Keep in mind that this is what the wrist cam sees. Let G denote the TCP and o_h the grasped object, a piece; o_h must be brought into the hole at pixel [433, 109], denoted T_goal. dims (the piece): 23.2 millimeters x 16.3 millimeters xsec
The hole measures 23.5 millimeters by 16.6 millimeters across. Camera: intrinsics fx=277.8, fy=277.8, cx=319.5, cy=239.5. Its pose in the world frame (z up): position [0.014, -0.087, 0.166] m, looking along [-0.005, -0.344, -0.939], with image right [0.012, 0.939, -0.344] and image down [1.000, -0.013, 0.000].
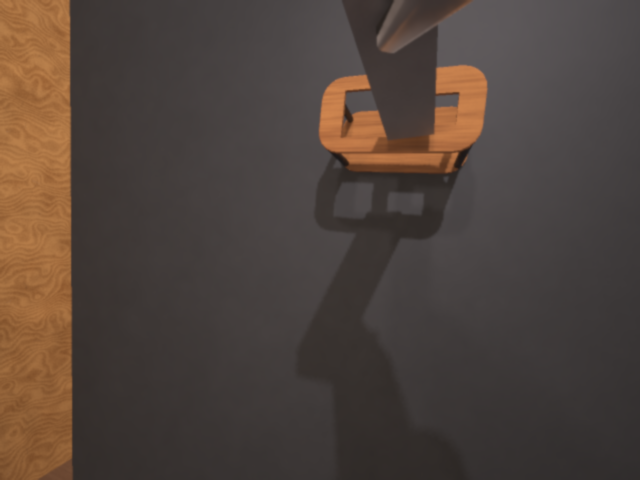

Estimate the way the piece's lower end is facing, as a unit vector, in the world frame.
[0.09, 0.02, -1.00]
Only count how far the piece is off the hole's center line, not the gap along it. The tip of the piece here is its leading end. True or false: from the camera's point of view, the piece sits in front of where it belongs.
True
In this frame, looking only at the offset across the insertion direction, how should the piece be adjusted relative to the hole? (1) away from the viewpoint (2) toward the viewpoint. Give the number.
1
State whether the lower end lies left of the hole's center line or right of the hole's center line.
left
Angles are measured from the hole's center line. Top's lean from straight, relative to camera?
5° away from the camera.
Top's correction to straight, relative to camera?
5° toward the camera.
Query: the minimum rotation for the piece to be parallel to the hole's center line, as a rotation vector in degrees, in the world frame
[-1, 5, 0]
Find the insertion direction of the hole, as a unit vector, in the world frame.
[0.00, 0.00, -1.00]
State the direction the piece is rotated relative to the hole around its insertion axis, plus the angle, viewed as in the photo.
counterclockwise, 6°
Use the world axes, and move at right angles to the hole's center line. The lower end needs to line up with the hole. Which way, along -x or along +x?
-x
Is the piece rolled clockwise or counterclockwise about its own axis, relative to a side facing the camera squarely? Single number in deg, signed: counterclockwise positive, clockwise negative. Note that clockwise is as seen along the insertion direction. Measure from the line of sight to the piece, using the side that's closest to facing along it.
-7
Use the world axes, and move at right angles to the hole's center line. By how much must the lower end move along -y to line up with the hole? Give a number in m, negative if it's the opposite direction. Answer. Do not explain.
-0.0114
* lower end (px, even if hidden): (410, 123)
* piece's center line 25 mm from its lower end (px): (406, 95)
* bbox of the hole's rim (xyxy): [408, 91, 459, 126]
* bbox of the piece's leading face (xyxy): [389, 106, 432, 139]
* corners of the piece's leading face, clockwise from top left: (389, 113), (432, 106), (432, 133), (389, 139)
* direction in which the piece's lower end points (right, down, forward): [0.37, 0.09, 0.93]
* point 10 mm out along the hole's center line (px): (434, 100)
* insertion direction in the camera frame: [0.34, 0.00, 0.94]
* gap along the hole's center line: 0.0050 m
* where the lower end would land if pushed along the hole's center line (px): (410, 126)
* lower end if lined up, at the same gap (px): (433, 105)
